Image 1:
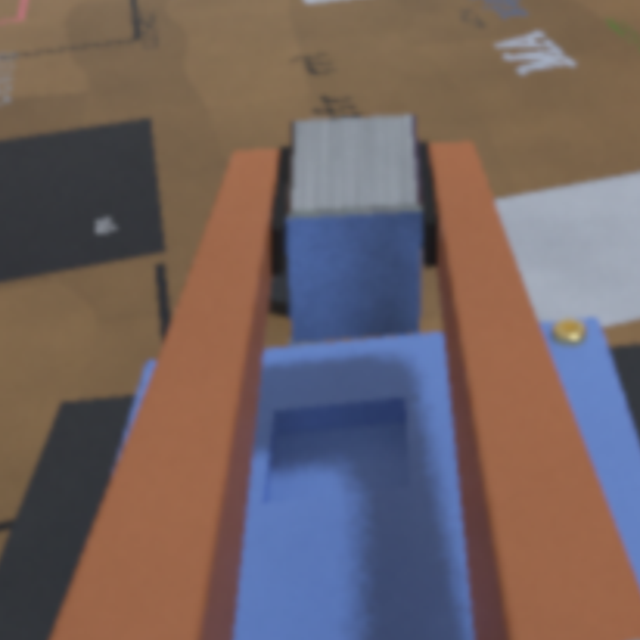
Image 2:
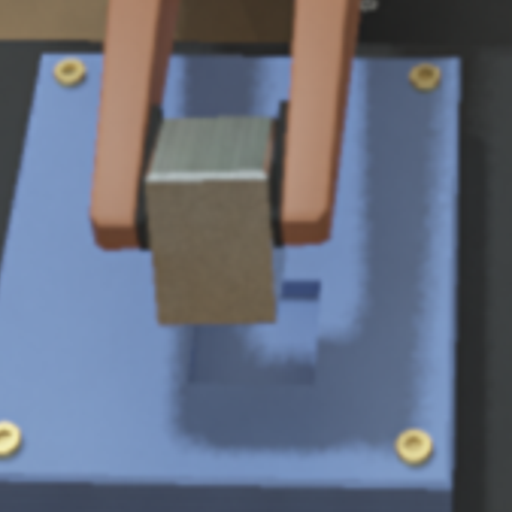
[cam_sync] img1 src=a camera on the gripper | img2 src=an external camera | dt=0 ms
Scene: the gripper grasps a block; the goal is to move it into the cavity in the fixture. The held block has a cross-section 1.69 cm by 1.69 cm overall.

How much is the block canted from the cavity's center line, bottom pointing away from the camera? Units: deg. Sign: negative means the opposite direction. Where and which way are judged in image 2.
-21
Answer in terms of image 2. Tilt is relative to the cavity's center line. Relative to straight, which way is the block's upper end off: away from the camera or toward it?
Its upper end is off away from the camera.
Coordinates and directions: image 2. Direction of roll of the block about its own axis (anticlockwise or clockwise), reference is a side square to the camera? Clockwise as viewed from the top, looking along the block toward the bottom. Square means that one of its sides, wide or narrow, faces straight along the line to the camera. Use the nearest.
clockwise
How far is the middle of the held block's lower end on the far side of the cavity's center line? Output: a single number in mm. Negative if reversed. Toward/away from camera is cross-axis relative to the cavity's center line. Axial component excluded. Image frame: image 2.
-6
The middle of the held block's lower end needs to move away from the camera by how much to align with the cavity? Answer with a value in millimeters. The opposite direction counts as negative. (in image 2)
+6
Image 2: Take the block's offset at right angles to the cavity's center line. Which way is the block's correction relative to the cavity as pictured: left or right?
Right
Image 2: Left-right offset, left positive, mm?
4 mm
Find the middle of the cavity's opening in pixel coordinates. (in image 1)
(338, 446)
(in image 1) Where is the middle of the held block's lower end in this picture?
(355, 289)
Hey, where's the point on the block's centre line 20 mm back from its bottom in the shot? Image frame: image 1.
(354, 184)
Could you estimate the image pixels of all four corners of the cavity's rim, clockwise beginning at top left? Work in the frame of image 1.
(273, 410), (405, 396), (409, 486), (262, 503)
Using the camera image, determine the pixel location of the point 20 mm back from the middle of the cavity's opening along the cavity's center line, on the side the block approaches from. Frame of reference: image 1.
(330, 308)
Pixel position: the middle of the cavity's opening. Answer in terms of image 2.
(255, 331)
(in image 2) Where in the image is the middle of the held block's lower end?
(223, 294)
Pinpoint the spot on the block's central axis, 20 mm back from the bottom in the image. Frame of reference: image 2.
(214, 171)
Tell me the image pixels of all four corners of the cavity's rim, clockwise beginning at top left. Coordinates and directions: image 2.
(199, 278), (321, 280), (313, 385), (187, 383)
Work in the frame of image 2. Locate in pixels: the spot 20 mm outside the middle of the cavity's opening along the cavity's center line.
(248, 248)
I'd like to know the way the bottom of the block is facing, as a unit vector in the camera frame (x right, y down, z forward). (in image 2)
[0.04, 0.95, 0.30]
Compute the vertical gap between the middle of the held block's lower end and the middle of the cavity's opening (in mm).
18 mm
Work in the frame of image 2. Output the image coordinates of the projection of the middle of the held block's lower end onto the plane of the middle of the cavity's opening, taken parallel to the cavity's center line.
(230, 370)
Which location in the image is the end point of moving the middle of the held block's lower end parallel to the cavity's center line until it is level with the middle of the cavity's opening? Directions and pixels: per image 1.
(362, 411)
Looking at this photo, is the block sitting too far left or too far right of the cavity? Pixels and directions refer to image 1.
It's sitting too far right.
